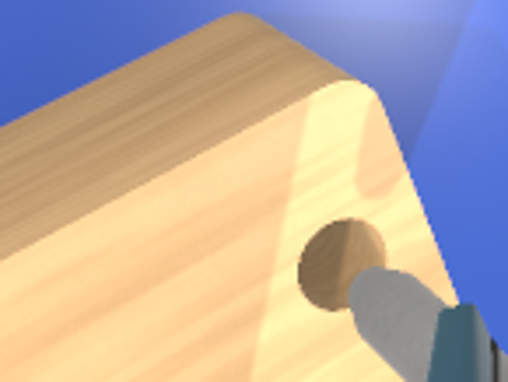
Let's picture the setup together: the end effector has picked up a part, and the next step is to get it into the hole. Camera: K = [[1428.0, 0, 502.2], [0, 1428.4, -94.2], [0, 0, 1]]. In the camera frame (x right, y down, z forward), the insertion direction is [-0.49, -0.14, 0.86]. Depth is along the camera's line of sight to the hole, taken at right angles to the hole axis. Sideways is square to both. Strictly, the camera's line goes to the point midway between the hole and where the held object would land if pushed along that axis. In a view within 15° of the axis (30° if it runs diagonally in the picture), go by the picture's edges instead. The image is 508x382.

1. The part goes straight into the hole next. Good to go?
Yes. It's lined up and straight, so slide it straight in.
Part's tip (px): (371, 291)
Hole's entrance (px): (342, 264)
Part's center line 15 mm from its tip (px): (418, 335)
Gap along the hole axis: 10.1 mm
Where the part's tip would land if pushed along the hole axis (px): (342, 264)
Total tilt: 0 degrees
